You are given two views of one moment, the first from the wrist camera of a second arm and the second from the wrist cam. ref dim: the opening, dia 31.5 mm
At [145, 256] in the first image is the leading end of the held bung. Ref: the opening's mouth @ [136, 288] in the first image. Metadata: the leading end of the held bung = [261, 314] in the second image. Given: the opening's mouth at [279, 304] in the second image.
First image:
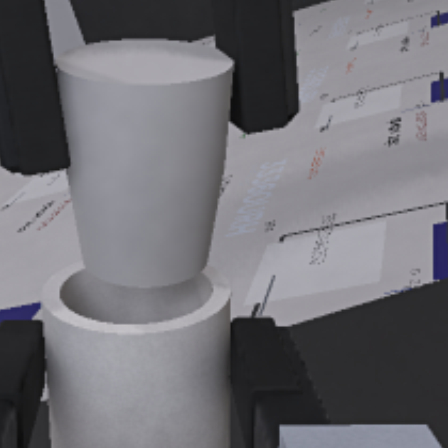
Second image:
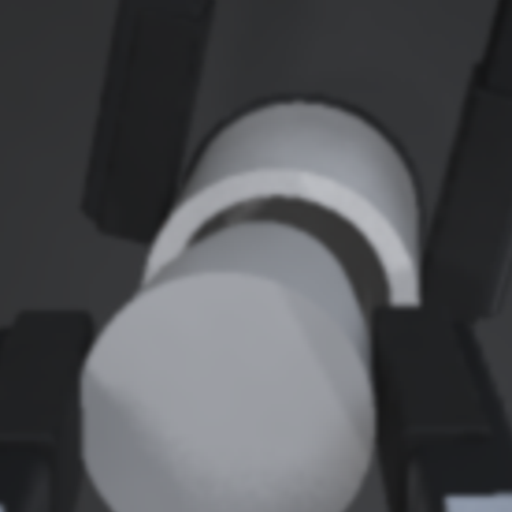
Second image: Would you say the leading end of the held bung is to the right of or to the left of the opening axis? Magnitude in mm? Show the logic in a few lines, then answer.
Leading end at [261, 314], opening at [279, 304]
Gap along the axis ≈ 7.4 mm
Pushed straight in, it lands at [266, 295]
Its miss has a component of 14.5 px to the left
Scale that way ≈ 7.16 px/mm
Offset = 14.5 / 7.16 = 2.0 mm
Answer: 2.0 mm left
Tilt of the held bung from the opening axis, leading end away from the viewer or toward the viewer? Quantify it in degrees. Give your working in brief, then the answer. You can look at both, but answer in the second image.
If it were straight, the held bung would be seen about 21° from end-on
It's seen about 17° from end-on
Its rear end leans 21 - 17 = 4° toward the viewer, so its leading end points away from the viewer
Answer: 4 degrees away
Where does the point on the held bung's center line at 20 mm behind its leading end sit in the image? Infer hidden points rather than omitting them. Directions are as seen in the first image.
[145, 164]
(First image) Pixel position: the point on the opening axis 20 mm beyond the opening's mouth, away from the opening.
[134, 196]
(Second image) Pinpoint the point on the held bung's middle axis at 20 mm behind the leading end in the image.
[245, 360]
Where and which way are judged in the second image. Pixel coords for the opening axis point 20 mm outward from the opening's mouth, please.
[266, 359]
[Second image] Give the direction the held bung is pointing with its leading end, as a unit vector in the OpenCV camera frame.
[0.06, -0.11, 0.99]
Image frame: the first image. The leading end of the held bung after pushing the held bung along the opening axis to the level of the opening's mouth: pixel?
[146, 290]
